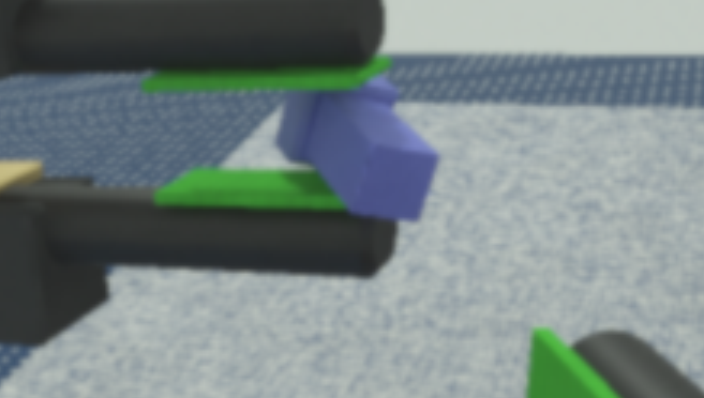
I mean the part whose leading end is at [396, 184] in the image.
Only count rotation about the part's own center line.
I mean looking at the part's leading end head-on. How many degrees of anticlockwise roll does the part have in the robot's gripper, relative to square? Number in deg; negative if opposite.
-18
